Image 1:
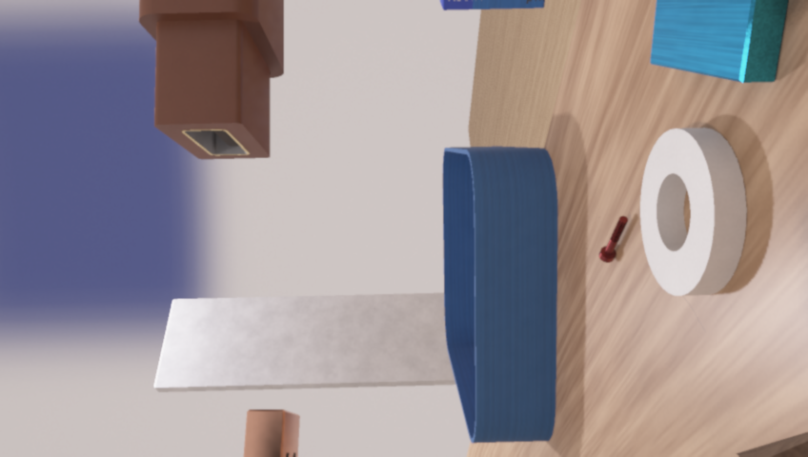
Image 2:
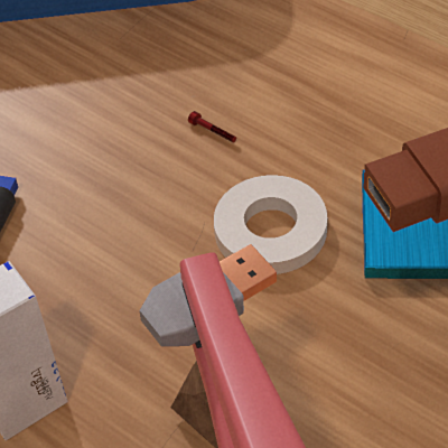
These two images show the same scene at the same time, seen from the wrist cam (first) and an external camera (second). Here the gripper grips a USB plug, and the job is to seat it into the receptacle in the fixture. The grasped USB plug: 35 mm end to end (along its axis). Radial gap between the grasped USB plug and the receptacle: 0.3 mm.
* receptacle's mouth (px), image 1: (218, 143)
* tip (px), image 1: (275, 412)
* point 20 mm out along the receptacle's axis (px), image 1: (216, 293)
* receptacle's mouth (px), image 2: (379, 198)
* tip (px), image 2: (264, 262)
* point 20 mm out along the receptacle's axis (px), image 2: (313, 222)
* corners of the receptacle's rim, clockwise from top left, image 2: (368, 176), (390, 207), (389, 219), (368, 188)
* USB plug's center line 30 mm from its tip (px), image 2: (168, 318)
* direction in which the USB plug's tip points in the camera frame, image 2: [0.77, -0.41, 0.48]
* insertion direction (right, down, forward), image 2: [0.89, -0.30, 0.34]
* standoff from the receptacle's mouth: 35 mm
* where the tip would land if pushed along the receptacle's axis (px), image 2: (379, 219)
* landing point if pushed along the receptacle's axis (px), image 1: (275, 139)
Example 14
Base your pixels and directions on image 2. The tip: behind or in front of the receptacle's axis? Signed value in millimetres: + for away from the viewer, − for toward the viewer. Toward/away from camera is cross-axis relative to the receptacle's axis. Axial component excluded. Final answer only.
6
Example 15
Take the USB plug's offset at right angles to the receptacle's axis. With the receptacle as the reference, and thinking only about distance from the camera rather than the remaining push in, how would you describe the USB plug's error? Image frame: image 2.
Further from the camera than the target
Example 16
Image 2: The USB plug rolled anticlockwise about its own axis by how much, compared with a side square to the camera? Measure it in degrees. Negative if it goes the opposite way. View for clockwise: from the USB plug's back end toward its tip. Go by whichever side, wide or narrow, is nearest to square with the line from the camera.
33
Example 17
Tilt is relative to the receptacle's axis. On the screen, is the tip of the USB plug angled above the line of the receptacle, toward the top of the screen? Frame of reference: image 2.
Yes
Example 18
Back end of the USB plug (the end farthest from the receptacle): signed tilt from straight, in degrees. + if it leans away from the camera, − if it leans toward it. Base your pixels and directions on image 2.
-8°
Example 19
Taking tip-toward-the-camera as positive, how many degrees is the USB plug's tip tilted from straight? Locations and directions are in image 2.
-8 degrees
